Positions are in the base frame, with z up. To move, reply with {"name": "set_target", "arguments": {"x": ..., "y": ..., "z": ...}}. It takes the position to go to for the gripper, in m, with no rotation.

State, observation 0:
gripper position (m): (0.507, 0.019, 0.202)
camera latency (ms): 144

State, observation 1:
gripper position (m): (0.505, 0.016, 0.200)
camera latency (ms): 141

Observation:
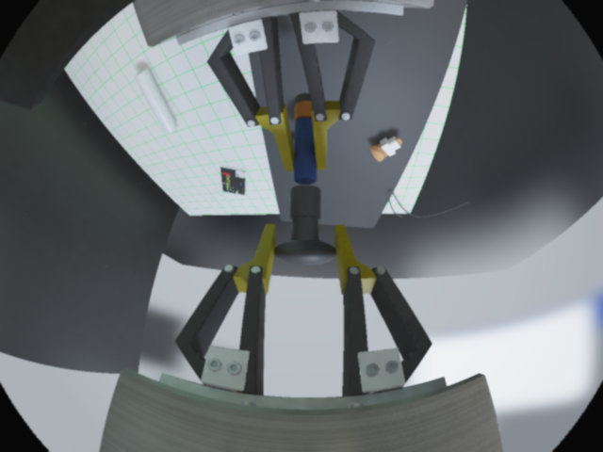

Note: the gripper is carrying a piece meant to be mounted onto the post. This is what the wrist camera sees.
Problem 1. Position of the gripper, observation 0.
(0.507, 0.019, 0.202)

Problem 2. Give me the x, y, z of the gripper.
(0.505, 0.016, 0.200)
